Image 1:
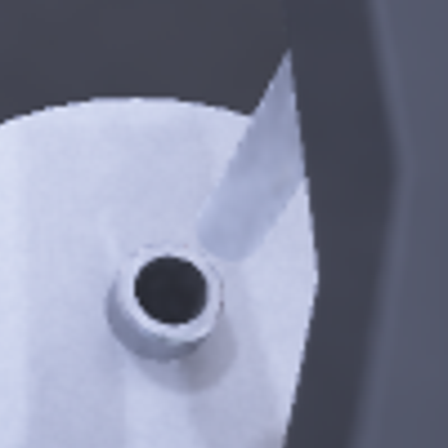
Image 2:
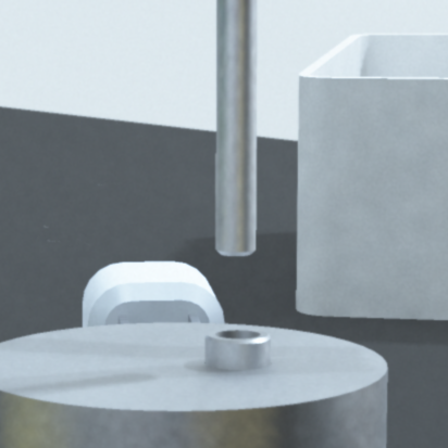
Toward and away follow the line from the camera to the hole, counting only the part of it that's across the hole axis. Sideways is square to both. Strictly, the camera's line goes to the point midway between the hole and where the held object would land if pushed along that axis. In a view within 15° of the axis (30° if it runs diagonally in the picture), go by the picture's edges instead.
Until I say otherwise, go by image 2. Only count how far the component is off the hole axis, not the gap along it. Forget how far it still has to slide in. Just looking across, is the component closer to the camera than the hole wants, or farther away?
closer

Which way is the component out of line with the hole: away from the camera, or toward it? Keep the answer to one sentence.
It is out of line toward the camera.
